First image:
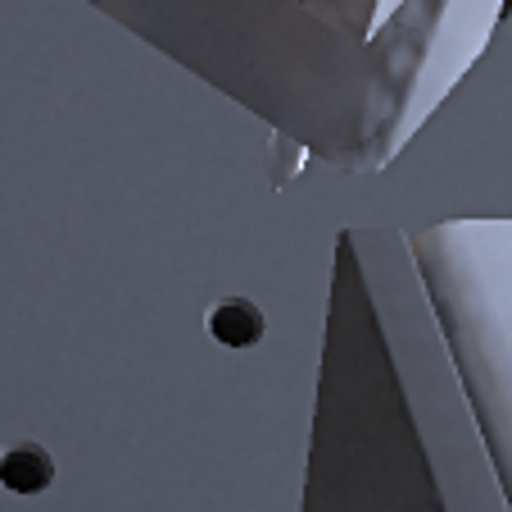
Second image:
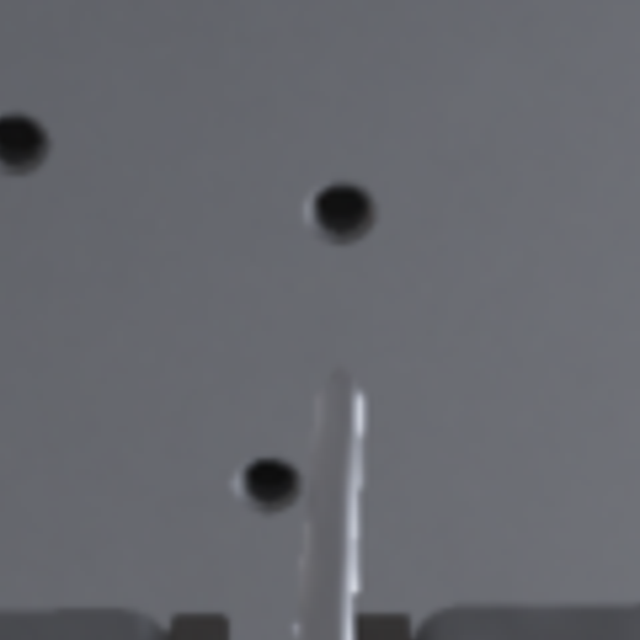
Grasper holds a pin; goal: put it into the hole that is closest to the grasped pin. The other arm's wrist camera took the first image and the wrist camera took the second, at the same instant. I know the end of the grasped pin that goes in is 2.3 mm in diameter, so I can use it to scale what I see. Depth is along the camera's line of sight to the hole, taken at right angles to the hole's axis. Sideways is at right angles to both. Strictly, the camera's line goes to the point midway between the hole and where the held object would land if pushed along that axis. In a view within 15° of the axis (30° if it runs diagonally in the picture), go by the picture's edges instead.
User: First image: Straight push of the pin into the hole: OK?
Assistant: Yes. It's lined up and straight, so push it straight in.
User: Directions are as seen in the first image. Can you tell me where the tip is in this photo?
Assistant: (275, 189)
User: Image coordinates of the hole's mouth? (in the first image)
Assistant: (233, 322)
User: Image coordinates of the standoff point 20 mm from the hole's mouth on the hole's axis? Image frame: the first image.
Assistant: (284, 169)
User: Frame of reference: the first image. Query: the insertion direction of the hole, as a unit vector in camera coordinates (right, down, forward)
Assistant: [0.02, 0.55, 0.83]
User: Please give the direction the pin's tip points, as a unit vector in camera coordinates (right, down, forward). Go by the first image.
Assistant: [0.04, 0.53, 0.85]
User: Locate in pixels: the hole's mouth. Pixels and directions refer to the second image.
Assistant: (340, 212)
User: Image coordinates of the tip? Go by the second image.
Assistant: (341, 367)
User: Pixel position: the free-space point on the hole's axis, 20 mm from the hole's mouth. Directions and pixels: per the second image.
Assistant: (340, 398)
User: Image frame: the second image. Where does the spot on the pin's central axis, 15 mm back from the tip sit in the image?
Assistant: (330, 535)
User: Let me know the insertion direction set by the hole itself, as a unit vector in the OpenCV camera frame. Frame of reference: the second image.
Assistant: [0.00, -0.52, 0.86]
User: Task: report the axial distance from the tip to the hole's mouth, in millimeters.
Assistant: 17.3
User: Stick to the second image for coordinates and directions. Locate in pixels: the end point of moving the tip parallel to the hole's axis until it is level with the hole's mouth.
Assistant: (340, 209)
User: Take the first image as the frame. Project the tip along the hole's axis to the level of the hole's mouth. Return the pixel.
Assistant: (231, 320)
